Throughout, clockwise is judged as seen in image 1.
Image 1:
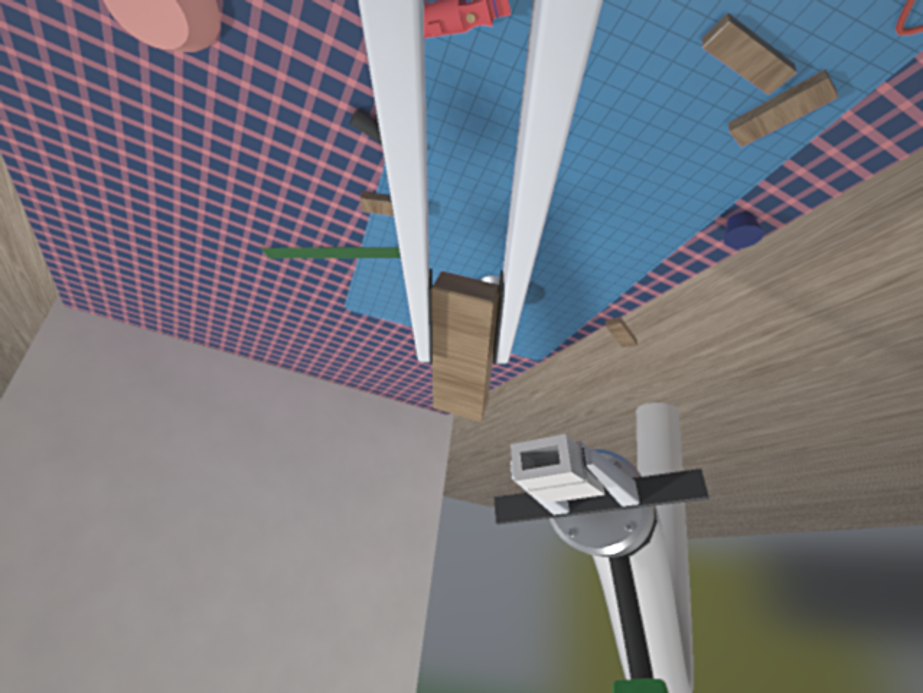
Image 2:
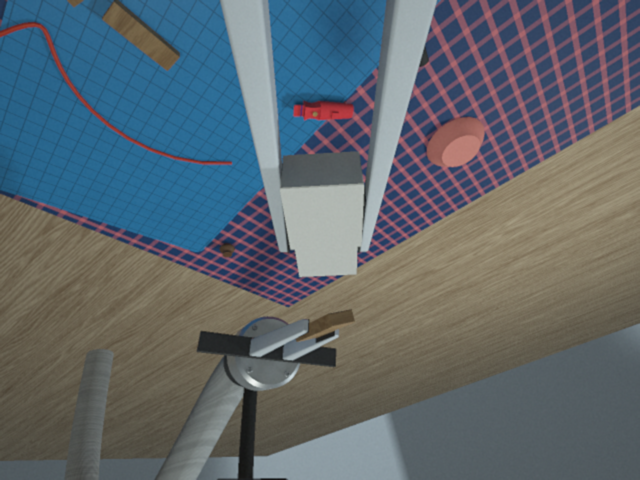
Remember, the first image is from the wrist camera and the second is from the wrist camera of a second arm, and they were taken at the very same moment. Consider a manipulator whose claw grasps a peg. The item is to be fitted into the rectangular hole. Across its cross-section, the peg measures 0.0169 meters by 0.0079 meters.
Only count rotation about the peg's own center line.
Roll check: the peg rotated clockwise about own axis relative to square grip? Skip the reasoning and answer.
yes
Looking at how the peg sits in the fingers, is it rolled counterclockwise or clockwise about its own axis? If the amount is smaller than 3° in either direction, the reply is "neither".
clockwise
